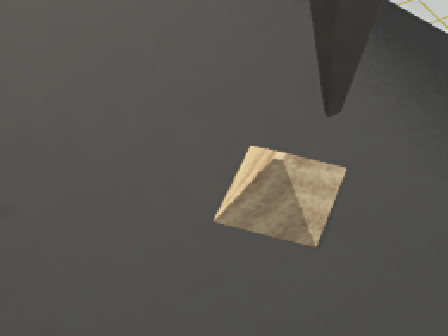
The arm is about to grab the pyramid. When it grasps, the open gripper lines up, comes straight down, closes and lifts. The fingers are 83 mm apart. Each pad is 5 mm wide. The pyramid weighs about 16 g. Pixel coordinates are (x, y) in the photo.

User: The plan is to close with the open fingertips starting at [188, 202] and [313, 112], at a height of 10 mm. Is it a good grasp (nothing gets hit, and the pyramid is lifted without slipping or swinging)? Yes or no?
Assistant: No
